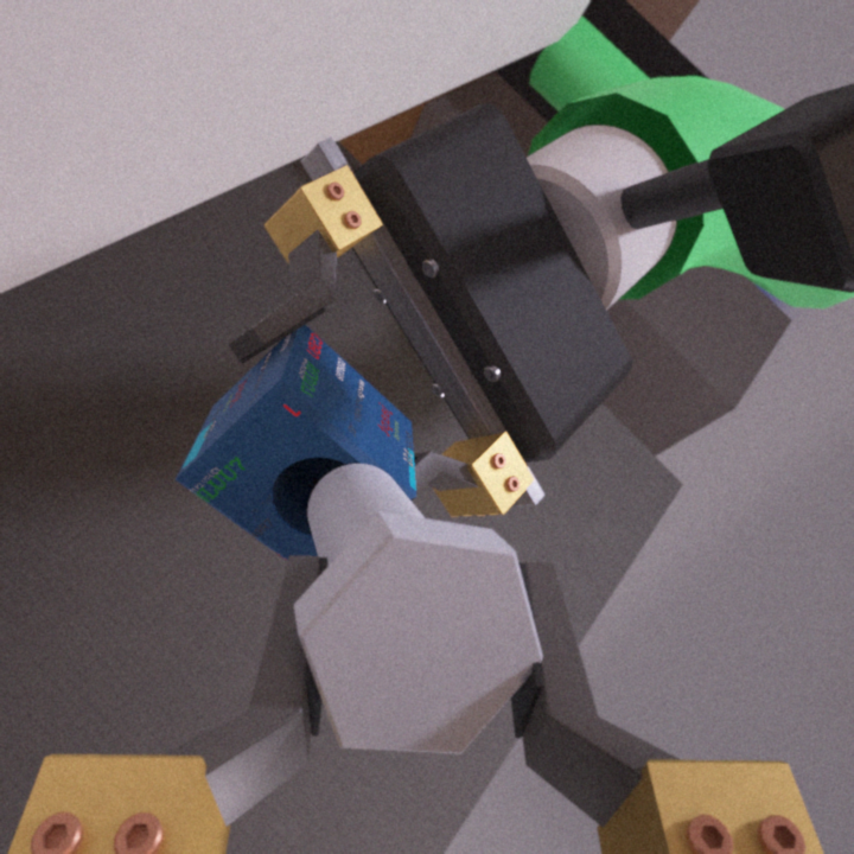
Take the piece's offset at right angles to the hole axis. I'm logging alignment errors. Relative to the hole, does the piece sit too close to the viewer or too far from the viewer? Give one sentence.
It sits too close to the viewer.
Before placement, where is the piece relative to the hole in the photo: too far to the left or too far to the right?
It's too far to the right.
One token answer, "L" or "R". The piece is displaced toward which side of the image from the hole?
R
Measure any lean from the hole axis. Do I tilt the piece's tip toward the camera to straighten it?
Yes.
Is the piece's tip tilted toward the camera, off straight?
No.
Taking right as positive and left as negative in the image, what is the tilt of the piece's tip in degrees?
-9°
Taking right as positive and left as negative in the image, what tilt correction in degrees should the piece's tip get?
9°
